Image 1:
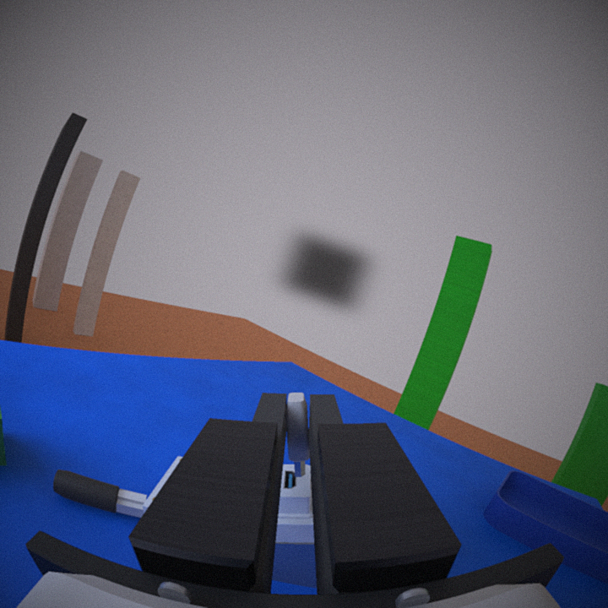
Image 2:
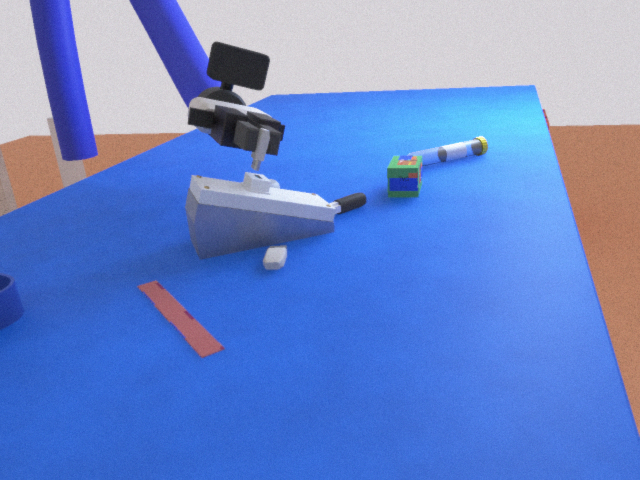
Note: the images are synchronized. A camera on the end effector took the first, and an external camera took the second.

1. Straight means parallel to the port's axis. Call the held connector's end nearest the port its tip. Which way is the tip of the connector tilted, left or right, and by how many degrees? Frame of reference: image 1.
Right, 3 degrees

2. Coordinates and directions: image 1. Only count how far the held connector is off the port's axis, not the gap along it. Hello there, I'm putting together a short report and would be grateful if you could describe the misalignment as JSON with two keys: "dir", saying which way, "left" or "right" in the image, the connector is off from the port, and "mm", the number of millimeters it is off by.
{"dir": "right", "mm": 4.5}
